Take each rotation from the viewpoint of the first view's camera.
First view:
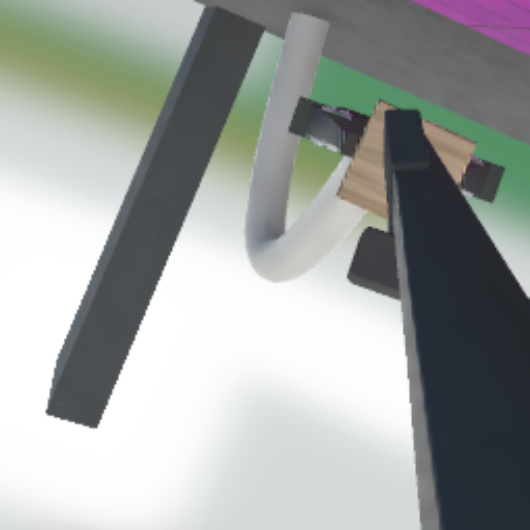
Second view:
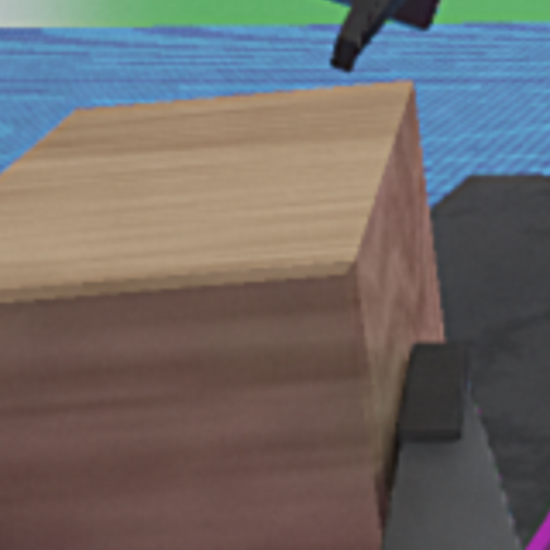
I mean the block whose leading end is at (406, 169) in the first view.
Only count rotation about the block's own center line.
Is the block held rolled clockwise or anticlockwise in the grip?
Clockwise
